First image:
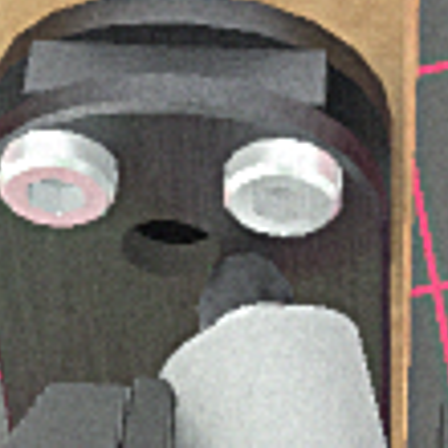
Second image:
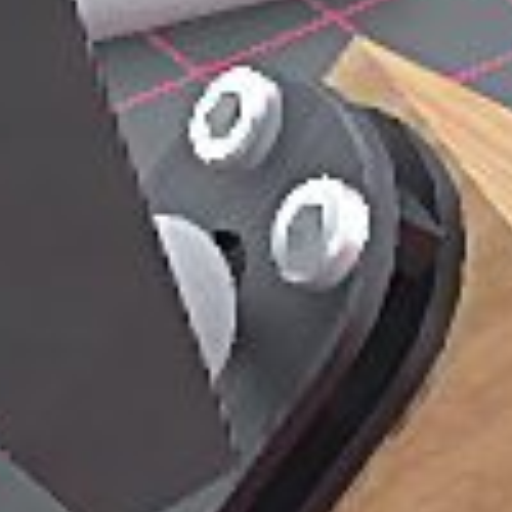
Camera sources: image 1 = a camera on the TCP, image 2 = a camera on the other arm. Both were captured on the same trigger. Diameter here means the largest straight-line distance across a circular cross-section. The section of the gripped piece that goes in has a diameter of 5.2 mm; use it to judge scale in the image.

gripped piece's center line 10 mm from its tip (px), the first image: (279, 441)
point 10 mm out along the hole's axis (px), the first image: (148, 416)
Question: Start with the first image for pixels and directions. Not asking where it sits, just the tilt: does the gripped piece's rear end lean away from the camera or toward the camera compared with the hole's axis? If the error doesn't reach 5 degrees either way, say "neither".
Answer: neither
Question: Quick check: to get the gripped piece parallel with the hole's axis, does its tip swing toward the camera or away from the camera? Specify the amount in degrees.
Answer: away, 2.1 degrees
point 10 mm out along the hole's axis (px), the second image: (79, 221)
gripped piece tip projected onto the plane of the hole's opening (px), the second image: (231, 322)
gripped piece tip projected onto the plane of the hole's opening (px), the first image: (239, 260)
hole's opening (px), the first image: (168, 248)
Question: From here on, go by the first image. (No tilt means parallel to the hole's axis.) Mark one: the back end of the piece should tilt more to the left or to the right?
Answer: left
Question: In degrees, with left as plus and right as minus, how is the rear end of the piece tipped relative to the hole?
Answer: -17.5°
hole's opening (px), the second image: (214, 273)
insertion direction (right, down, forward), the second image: [0.65, 0.26, 0.71]
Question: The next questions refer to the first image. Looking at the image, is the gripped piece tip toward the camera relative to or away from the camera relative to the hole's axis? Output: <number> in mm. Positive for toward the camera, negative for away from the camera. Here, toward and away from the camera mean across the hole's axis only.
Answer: 0
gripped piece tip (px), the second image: (222, 318)
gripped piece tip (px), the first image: (238, 271)
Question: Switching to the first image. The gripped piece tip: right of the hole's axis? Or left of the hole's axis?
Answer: right
